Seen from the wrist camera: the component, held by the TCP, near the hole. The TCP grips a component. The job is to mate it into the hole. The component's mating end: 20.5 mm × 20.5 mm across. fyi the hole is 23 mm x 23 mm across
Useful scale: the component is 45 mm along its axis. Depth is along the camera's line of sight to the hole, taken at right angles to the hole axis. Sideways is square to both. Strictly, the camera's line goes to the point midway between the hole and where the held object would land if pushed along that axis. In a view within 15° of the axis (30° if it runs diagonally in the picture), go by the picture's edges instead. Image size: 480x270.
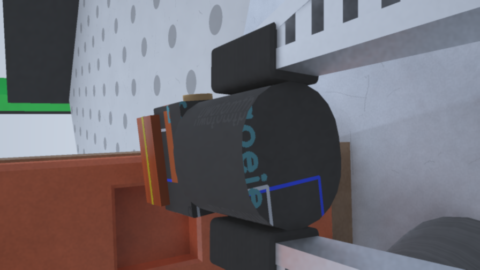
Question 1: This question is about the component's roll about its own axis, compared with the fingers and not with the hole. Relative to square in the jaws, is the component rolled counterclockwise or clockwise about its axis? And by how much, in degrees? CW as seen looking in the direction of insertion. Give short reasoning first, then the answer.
Across its tip, its midline runs from [174, 117] to [182, 191]
Square in the fingers, that would run from [178, 117] to [178, 192]
So it's rolled about 8° counterclockwise
Answer: Counterclockwise, 8°

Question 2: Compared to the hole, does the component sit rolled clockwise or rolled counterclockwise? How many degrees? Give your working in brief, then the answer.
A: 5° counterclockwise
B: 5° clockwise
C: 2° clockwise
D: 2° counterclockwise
Across its tip, its midline runs from [174, 117] to [182, 191]
Matched to the hole, that would run from [176, 117] to [180, 192]
So it's rolled about 5° counterclockwise
Answer: A

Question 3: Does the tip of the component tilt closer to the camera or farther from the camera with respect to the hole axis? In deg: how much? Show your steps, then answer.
Tip at [178, 154]
30 mm back along its center line: [245, 155]
If it were straight, that would be at [236, 159]
The difference has a component of 7.0 px farther from the camera
At about 4.5 px/mm, that's 7.0 / 4.5 = 1.6 mm
Its back end leans asin(1.6 / 30) = 3° that way, so its tip points closer to the camera
Answer: Closer, 3°

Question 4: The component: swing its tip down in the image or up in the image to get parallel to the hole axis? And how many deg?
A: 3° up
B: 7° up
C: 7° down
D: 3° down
A

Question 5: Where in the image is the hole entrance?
[159, 226]

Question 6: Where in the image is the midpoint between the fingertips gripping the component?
[232, 155]

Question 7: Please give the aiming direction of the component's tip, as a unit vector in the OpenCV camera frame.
[-0.57, 0.03, 0.82]

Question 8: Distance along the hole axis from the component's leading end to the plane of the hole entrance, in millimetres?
8.4 mm
